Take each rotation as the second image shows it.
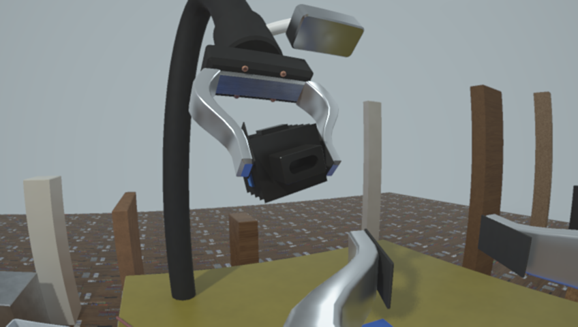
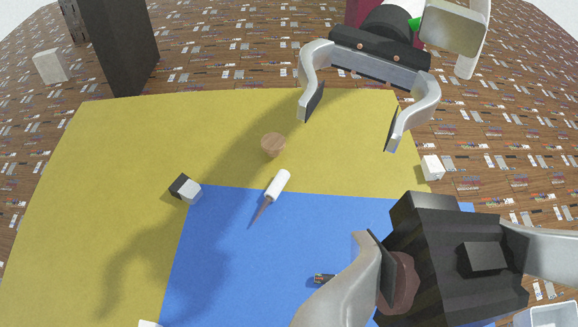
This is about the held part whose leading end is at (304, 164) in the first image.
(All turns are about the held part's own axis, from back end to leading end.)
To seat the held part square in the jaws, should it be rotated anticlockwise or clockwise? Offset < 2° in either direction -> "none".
Anticlockwise
